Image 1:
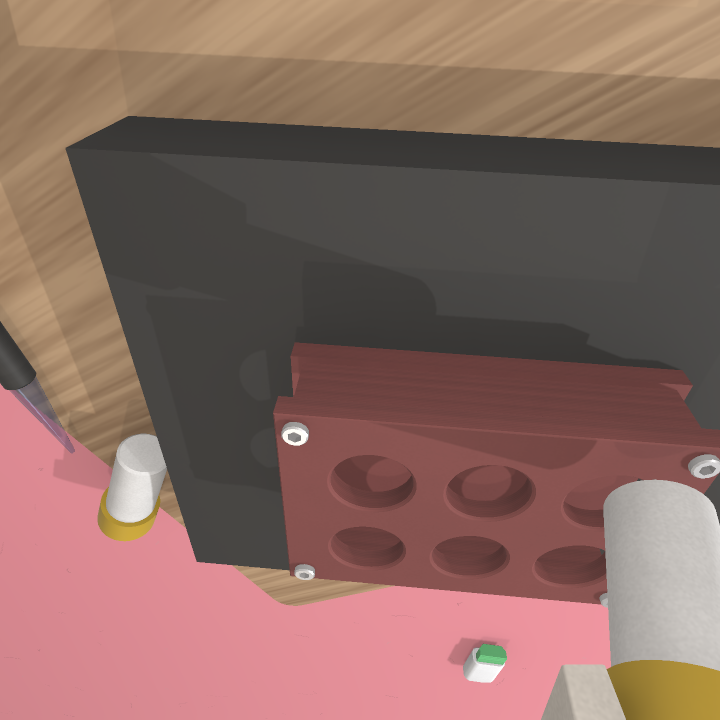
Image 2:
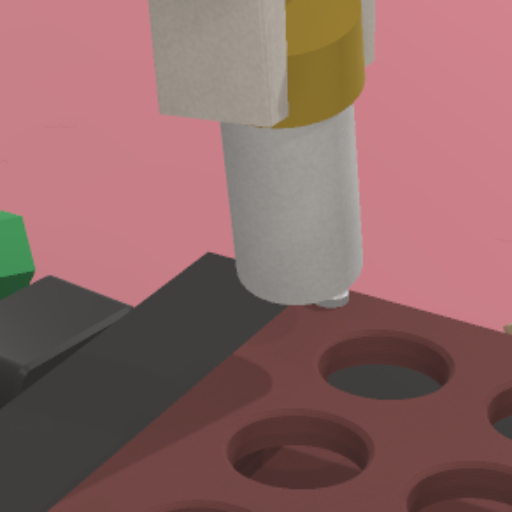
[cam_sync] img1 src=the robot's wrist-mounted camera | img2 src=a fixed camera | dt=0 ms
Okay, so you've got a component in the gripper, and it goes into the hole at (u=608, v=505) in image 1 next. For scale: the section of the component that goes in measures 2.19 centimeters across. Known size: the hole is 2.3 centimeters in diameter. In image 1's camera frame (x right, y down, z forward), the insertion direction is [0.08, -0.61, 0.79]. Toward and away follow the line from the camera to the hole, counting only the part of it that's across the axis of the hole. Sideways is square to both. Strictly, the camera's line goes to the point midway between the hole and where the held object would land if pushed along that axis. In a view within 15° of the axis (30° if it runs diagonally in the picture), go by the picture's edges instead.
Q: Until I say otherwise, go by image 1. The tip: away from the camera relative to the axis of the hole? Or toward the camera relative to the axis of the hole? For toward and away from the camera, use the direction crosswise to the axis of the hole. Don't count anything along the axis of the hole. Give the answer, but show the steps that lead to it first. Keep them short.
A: Image 1: tip at [656, 509], hole at [608, 505]
Image 2: tip at [300, 267], hole at [384, 363]
Let g be the gap along the axis, d the offset away from image 1's camera, and s the offset to the right in image 1
s ≈ 9.8 mm
In image 1 it looks 3.1 mm out along the axis: 0.83 g + 0.56 d - 0.02 s = 3.1
In image 2 it looks -15.6 mm across the axis (right is positive): 0.99 d - 0.15 s = -15.6
Solving: g = 13.6 mm, d = -14.3 mm
Answer: toward
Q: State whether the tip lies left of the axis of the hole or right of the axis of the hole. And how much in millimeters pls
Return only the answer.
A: 9.8 mm right
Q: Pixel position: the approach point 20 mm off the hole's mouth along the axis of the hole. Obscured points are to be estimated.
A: [635, 575]
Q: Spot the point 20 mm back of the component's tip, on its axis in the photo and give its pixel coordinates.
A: [669, 592]
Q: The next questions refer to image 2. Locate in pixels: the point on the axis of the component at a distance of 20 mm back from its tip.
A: [292, 176]
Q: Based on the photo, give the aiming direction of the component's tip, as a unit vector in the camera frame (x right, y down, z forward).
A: [0.00, 0.75, 0.66]
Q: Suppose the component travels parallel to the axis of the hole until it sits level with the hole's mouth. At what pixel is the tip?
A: [297, 336]
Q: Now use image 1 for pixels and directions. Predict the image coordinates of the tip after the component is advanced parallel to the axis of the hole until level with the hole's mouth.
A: [635, 462]
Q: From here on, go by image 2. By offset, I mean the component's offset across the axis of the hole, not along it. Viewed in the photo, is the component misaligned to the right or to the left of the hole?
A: Left
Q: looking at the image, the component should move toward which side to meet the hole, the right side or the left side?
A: the right side
